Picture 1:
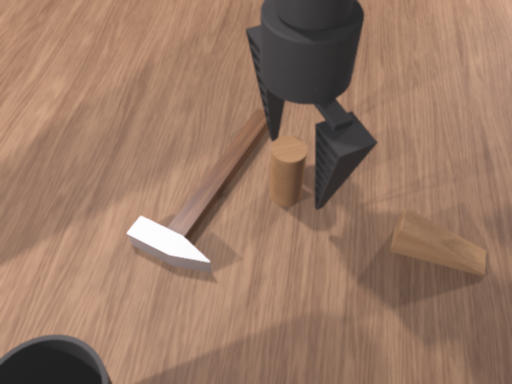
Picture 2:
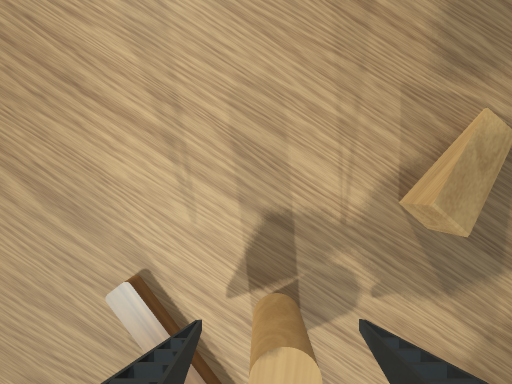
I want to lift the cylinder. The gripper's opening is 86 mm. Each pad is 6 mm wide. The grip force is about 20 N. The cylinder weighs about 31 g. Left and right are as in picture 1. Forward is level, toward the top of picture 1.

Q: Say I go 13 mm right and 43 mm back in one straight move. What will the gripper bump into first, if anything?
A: The cylinder
